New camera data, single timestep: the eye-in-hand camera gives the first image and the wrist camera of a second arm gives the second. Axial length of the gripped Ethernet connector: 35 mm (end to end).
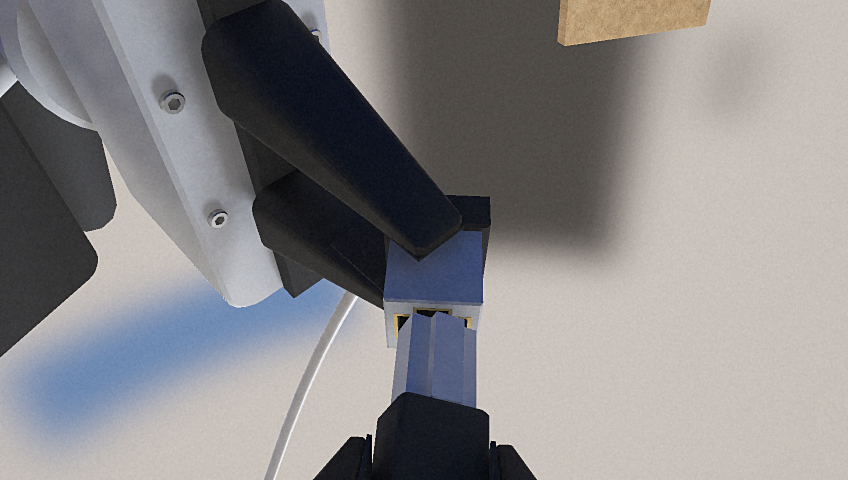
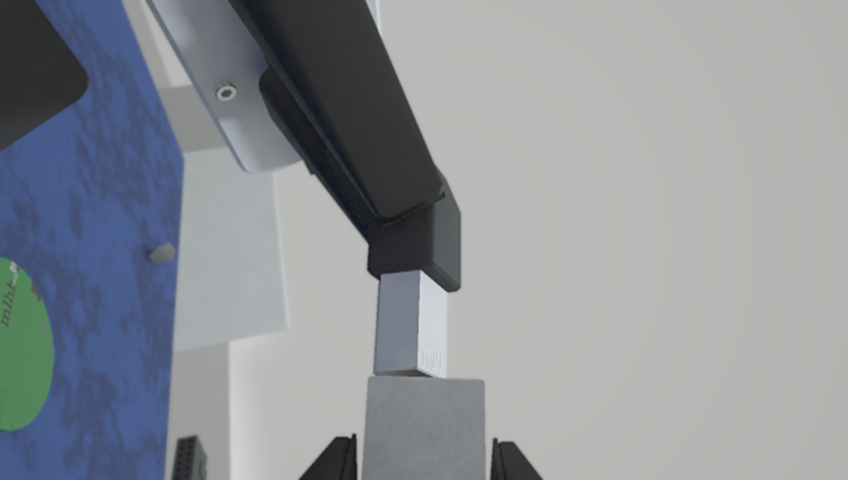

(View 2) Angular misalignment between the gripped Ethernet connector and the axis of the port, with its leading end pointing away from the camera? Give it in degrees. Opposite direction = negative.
+1
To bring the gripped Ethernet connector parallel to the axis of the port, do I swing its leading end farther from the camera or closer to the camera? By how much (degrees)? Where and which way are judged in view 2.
Closer, 1°
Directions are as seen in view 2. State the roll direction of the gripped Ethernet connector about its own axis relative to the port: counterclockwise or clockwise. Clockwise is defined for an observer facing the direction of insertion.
Clockwise
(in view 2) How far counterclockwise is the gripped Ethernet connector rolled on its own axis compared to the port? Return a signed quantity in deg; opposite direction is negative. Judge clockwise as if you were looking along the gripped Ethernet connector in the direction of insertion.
-22
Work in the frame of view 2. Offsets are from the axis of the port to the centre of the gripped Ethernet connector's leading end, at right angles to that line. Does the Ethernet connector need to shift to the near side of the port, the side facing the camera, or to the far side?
near
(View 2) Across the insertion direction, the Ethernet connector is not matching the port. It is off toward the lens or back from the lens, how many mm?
Back from the lens, 0.9 mm.
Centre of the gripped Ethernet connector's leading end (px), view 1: (437,330)
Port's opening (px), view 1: (432,328)
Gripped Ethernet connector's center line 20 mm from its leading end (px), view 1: (430,446)
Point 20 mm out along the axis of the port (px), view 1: (426,441)
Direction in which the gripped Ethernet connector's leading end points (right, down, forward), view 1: [0.06, -0.76, 0.65]
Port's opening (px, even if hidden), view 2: (426,386)
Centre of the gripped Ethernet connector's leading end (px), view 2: (412,376)
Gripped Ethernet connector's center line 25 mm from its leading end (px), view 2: (417,226)
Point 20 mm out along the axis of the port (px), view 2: (429,261)
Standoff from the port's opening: 1.6 mm
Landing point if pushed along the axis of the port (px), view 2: (412,387)
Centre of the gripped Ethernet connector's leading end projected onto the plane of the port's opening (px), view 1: (437,322)
